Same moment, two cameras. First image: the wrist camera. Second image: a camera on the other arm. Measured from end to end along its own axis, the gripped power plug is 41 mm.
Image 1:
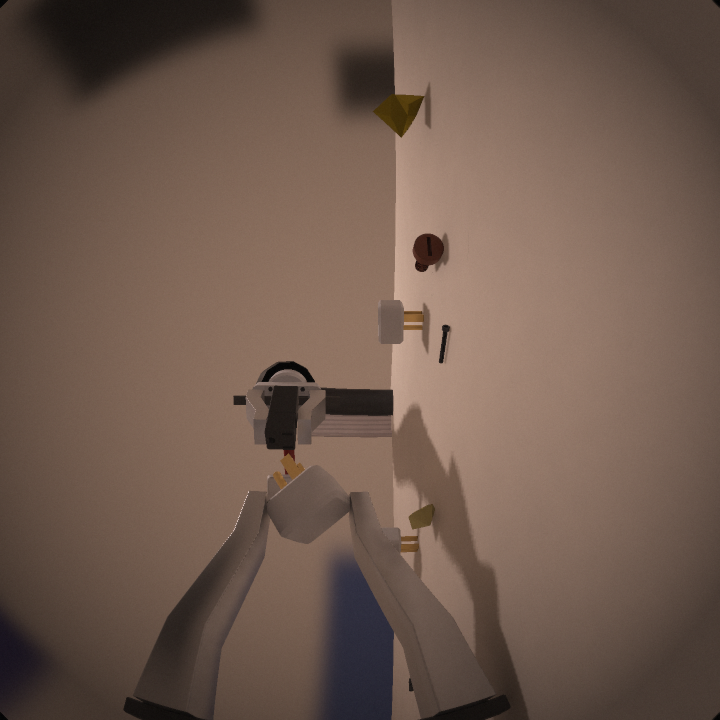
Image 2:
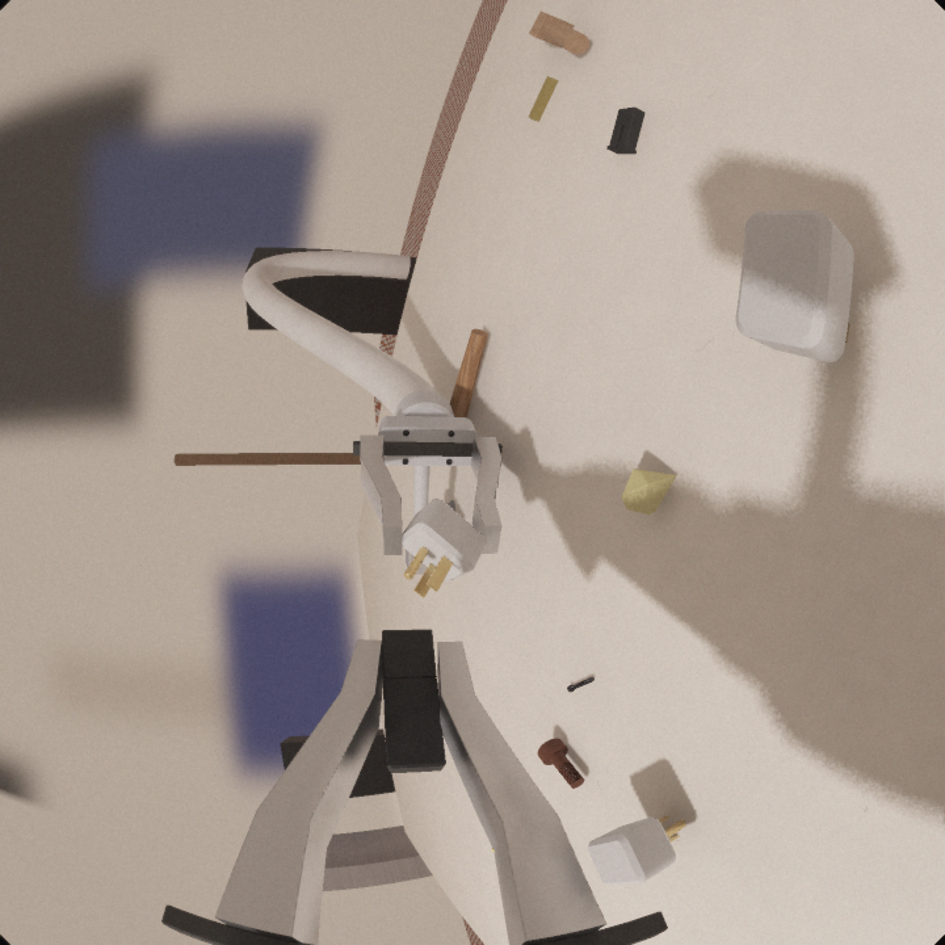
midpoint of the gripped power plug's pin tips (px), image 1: (283, 467)
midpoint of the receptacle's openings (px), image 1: (280, 440)
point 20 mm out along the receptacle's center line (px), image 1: (277, 462)
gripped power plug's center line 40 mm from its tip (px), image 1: (319, 520)
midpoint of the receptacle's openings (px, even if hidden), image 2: (407, 639)
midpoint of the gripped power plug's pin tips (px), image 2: (416, 584)
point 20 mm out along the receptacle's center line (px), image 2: (405, 597)
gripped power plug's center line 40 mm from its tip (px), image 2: (450, 528)
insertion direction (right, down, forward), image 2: [0.13, 0.67, -0.73]
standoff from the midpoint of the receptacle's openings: 34.3 mm
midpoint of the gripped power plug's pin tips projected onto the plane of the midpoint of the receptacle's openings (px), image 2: (421, 650)
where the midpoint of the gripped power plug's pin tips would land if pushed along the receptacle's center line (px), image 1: (287, 427)
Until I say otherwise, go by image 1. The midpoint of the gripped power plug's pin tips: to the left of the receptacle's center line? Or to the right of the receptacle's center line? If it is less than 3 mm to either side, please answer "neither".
right
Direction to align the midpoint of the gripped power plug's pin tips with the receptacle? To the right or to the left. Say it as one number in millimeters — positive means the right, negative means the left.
-4.1
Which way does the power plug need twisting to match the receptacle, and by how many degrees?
Clockwise, 30°
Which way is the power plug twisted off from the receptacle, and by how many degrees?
Counterclockwise, 30°
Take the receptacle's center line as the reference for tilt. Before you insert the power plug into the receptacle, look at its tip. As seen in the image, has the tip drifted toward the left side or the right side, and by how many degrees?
The left side, 29 degrees
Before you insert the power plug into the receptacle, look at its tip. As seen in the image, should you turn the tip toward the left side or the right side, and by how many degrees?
The right side, 29 degrees
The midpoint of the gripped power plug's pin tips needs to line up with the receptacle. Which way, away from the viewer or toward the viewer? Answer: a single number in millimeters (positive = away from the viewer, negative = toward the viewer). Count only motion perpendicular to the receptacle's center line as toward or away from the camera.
13.1
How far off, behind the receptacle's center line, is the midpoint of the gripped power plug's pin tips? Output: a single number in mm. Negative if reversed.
-13.1
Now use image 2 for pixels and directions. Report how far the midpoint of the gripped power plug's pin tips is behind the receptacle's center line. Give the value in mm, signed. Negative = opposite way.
12.5
